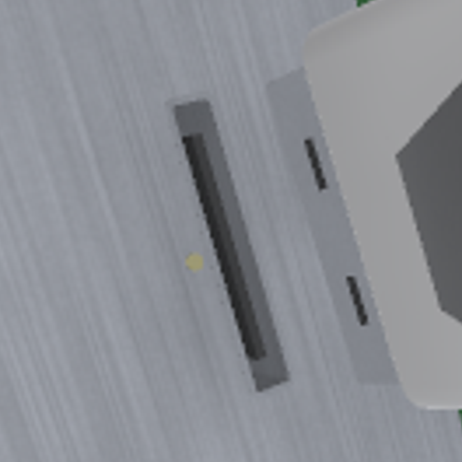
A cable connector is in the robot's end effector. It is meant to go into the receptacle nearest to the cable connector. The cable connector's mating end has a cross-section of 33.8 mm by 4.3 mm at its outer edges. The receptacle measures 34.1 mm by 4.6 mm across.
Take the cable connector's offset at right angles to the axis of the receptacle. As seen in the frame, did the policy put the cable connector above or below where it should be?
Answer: Above
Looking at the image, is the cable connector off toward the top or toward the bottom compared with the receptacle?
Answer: It's off toward the top of the image.
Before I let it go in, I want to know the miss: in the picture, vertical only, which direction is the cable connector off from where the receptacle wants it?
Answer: Up
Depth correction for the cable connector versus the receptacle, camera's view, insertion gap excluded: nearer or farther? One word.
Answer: nearer
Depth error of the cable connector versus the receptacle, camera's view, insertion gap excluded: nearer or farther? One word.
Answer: farther
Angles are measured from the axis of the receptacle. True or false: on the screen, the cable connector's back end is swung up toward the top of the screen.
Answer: True
